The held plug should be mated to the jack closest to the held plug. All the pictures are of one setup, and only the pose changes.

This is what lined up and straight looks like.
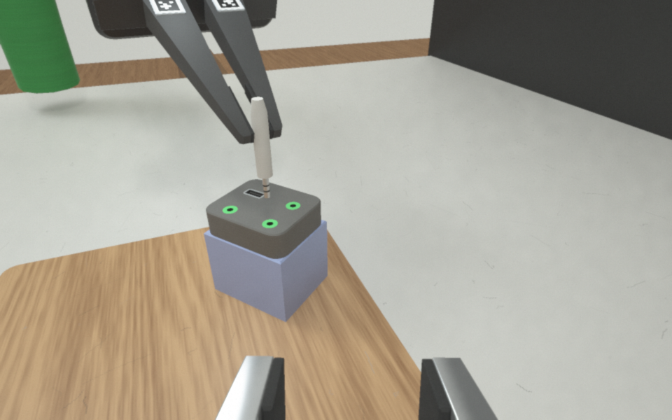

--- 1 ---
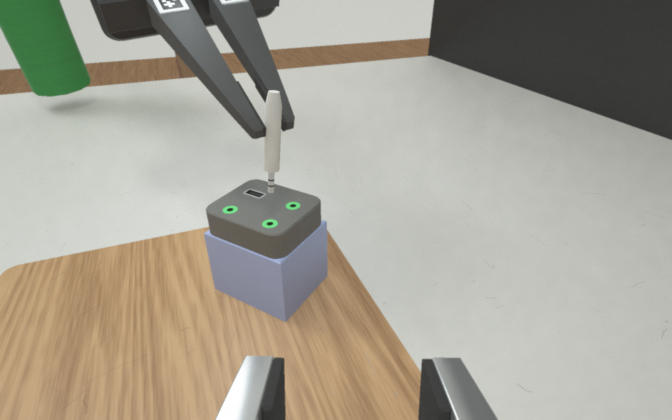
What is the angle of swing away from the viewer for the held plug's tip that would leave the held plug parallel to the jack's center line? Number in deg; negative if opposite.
+3
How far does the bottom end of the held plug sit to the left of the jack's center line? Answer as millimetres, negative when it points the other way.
-2
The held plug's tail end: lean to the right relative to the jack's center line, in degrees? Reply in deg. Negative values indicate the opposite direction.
+6
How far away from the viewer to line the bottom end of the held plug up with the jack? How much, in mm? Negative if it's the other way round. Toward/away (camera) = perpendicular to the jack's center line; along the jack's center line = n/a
-1

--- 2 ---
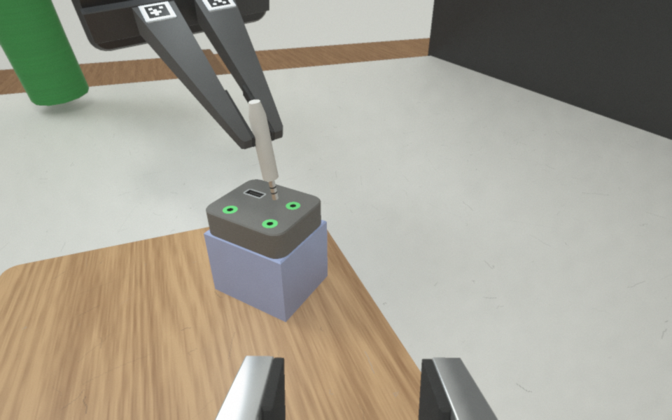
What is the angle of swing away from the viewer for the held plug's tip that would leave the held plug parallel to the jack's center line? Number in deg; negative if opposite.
-2
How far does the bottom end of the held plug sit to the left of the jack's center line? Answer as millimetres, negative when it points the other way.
-4
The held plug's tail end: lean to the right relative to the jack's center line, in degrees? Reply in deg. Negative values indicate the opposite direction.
-6
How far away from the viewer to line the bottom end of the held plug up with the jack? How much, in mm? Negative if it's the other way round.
+4

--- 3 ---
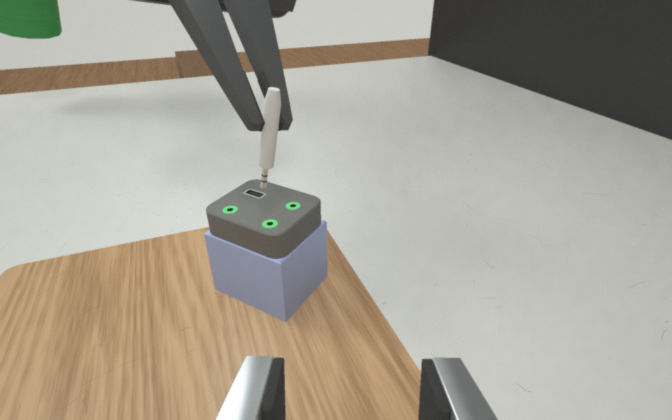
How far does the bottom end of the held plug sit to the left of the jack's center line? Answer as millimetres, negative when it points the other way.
+2
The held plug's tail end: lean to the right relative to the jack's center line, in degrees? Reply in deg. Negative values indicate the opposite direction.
+11
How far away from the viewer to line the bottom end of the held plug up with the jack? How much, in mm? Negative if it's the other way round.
-3
